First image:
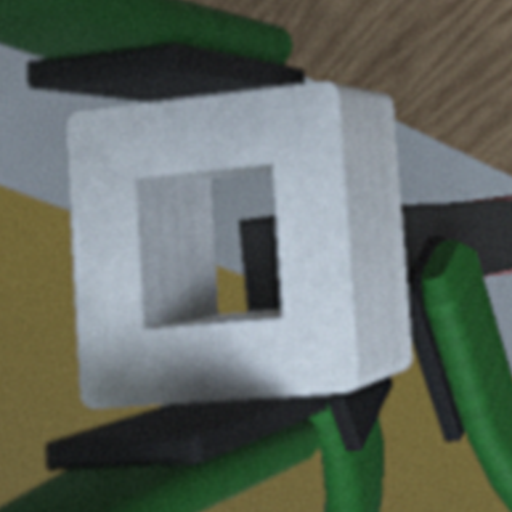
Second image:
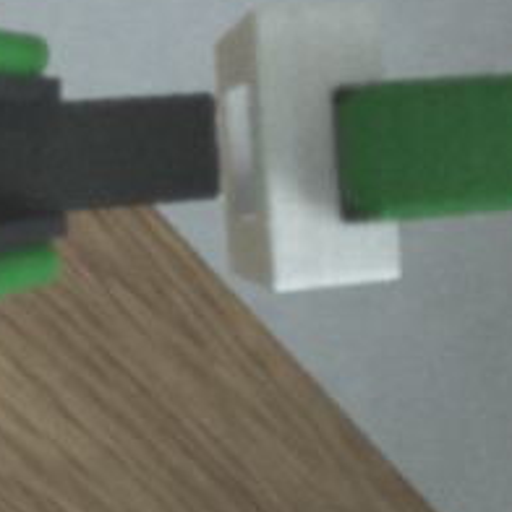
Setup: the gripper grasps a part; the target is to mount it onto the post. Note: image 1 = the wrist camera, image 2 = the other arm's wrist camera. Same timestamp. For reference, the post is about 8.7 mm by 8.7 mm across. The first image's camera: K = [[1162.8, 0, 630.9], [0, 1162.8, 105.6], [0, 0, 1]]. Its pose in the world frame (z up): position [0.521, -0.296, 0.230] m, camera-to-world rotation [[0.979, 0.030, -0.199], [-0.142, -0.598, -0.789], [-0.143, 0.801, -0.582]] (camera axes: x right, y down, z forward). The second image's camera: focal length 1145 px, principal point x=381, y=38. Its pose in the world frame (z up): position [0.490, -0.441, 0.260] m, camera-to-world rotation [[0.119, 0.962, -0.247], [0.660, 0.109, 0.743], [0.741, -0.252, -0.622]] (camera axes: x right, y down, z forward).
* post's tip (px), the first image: x=285, y=264
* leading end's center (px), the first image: x=276, y=240
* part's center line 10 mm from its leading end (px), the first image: x=209, y=247
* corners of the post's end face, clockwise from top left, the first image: x=241, y=226, x=322, y=215, x=331, y=304, x=249, y=313
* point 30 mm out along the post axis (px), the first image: x=40, y=298
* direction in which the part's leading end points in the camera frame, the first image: [0.20, 0.07, 0.98]
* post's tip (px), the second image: x=212, y=145
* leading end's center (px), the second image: x=239, y=152
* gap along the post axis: 2.6 mm
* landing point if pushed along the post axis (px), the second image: x=209, y=154
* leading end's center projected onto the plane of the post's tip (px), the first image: x=291, y=239
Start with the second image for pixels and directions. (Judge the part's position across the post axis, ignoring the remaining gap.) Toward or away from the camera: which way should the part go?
Toward the camera
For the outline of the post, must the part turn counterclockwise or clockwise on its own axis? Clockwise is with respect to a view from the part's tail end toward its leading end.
counterclockwise
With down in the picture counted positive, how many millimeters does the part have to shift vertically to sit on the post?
-0.8 mm
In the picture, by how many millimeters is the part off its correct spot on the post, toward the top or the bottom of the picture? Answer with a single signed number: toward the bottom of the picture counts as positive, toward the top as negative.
+0.8 mm
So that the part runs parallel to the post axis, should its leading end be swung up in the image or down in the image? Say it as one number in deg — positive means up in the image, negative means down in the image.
0
